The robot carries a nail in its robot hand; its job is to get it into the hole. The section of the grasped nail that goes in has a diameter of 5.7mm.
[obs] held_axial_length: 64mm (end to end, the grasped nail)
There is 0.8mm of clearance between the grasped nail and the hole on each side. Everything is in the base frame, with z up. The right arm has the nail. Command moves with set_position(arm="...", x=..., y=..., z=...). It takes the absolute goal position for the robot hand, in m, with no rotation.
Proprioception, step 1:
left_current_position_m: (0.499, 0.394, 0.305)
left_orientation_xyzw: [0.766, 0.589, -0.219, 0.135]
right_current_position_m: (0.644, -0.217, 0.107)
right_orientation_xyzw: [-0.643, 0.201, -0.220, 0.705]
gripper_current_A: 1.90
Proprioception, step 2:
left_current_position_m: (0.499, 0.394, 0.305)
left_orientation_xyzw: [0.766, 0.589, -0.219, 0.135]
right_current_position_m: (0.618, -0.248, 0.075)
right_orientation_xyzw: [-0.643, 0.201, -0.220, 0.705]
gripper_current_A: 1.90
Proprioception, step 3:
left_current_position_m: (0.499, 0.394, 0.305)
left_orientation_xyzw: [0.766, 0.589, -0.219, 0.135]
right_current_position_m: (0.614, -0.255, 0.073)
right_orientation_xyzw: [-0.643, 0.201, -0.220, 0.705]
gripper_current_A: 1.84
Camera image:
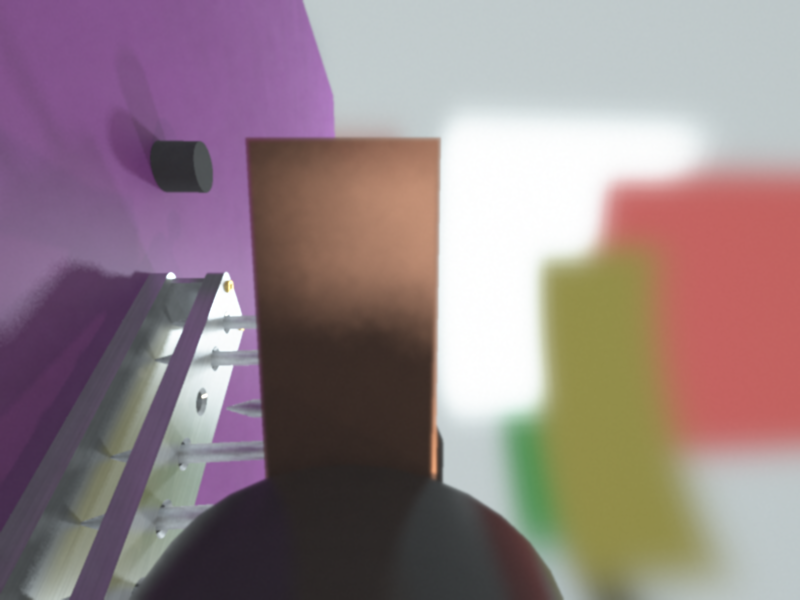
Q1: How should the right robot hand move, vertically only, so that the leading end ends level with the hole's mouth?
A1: set_position(arm="right", x=0.614, y=-0.255, z=0.062)
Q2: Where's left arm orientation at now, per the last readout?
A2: [0.766, 0.589, -0.219, 0.135]
